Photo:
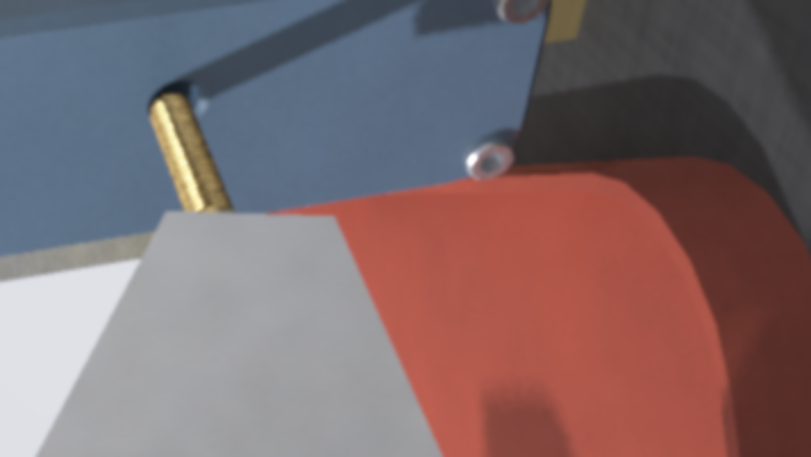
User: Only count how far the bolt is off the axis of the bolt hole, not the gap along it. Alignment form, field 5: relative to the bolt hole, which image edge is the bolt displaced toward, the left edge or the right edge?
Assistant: Left edge

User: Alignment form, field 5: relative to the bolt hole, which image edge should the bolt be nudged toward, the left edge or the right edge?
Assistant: Right edge

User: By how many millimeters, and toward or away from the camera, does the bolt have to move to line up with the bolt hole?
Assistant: 1.1 mm away from the camera.

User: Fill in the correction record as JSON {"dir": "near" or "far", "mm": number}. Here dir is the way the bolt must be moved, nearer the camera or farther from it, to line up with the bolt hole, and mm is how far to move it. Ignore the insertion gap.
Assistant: {"dir": "far", "mm": 1.1}

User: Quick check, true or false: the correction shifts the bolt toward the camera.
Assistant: False
